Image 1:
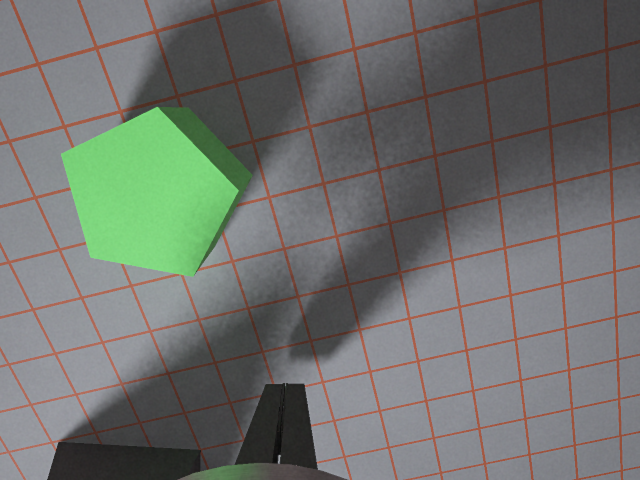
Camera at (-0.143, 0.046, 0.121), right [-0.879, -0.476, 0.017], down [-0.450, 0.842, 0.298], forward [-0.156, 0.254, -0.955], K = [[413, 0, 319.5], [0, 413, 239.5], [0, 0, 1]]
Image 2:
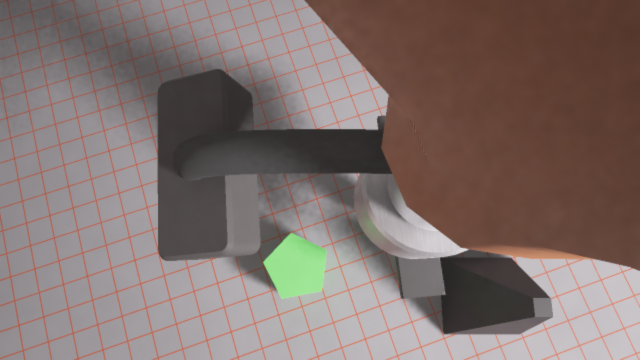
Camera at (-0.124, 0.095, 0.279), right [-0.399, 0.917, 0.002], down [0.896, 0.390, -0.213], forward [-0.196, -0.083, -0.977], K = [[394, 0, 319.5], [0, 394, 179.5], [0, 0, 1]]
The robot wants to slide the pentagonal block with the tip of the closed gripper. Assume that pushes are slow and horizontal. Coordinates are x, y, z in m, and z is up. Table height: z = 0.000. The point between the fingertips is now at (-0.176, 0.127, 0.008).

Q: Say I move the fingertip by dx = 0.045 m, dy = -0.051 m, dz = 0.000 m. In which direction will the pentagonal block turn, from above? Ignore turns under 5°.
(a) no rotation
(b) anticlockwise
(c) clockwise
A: b

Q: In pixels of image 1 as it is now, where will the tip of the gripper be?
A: (223, 189)

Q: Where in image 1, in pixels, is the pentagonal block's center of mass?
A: (166, 190)
